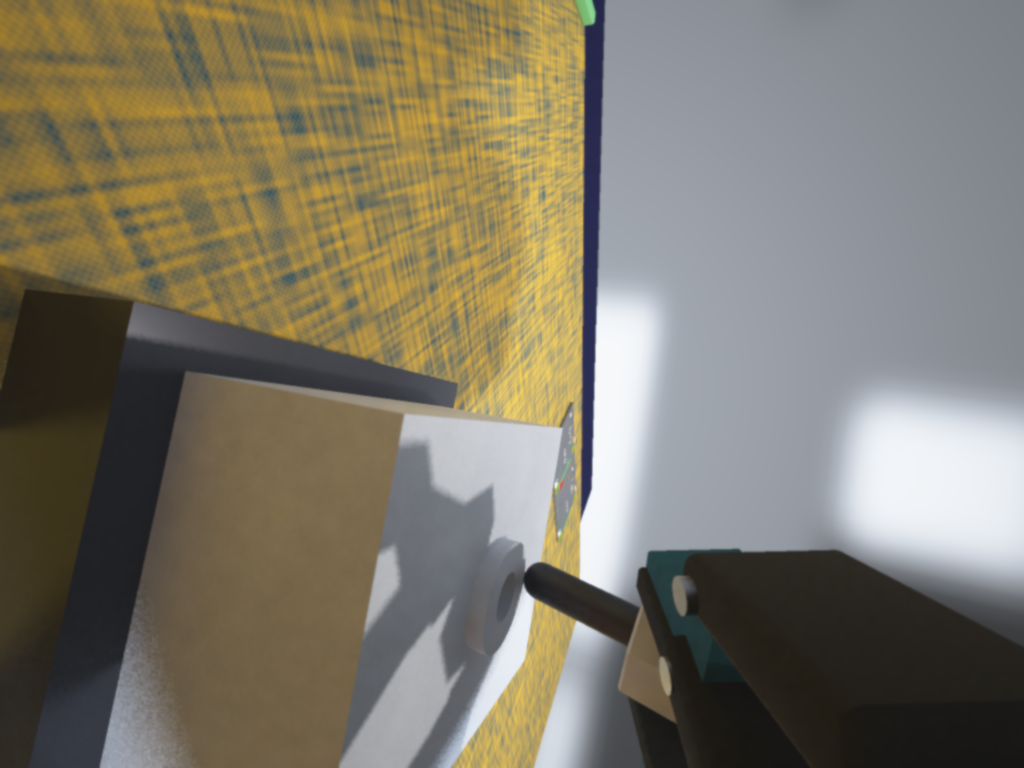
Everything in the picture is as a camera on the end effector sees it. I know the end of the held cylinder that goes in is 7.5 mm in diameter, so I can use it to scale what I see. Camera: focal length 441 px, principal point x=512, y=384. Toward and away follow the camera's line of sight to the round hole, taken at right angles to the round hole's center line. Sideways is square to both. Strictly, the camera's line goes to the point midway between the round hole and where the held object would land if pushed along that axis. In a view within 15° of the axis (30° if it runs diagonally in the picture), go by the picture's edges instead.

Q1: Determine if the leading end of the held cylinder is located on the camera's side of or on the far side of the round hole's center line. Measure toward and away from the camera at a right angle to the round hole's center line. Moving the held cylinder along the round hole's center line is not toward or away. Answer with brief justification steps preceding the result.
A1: Tip at x=525, y=573, round hole at x=506, y=596
Gap along the axis ≈ 0.3 mm
Pushed straight in, it lands at x=524, y=572
Its miss has a component of 11.3 px away from the camera
Scale that way ≈ 1.29 px/mm
Offset = 11.3 / 1.29 = 8.8 mm
Answer: Far side
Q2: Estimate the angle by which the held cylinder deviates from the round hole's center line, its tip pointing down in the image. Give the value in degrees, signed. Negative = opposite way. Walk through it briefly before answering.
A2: Tip at x=525, y=573
20 mm back along its center line: x=614, y=617
If it were straight, that would be at x=618, y=602
The difference has a component of 15.6 px down in the image
At about 5.48 px/mm, that's 15.6 / 5.48 = 2.8 mm
Its tail end leans asin(2.8 / 20) = 8° that way, so its tip points up in the image
Answer: -8
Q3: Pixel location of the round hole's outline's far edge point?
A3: x=512, y=598
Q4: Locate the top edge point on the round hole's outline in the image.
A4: x=513, y=571
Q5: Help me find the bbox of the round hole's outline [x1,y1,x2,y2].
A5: [496, 571, 515, 622]
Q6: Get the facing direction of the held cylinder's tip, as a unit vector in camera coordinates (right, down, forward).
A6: [-0.87, -0.25, 0.43]
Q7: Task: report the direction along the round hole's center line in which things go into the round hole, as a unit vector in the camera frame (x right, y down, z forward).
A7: [-0.92, -0.14, 0.36]
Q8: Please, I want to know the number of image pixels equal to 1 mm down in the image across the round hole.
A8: 5.6
